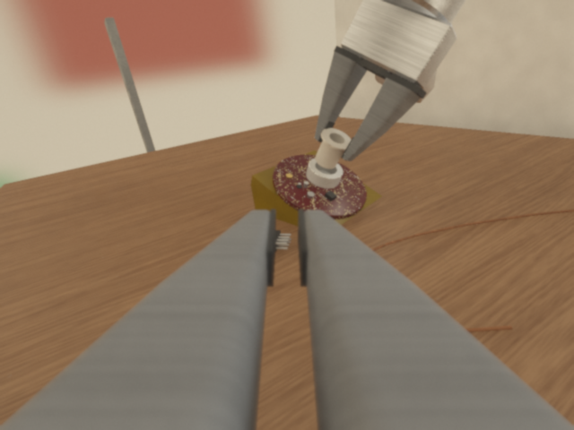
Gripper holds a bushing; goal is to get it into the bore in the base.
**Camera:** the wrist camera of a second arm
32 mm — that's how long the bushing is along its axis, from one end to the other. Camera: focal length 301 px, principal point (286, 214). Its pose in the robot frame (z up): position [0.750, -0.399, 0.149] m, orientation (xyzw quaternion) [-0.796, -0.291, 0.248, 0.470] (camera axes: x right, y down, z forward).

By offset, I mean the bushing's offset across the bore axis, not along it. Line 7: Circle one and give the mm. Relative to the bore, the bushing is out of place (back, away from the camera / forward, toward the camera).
Back, away from the camera, 5 mm
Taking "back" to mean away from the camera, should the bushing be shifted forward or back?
forward
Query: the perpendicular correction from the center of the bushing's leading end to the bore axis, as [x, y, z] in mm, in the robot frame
[4.3, -2.9, -2.1]
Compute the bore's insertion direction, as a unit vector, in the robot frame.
[-0.43, 0.00, -0.90]
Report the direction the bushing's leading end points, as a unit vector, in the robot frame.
[-0.54, 0.00, -0.84]
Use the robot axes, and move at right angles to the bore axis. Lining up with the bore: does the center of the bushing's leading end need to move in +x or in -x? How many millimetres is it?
+x, 4 mm
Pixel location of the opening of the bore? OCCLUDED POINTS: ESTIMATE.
(326, 167)
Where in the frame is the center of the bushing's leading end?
(325, 161)
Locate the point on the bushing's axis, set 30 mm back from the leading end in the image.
(336, 139)
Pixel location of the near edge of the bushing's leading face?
(323, 167)
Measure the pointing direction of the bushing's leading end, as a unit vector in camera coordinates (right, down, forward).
[-0.28, 0.62, 0.73]
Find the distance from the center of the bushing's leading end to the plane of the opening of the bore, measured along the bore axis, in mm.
5 mm
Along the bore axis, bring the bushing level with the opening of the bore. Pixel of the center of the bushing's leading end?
(324, 164)
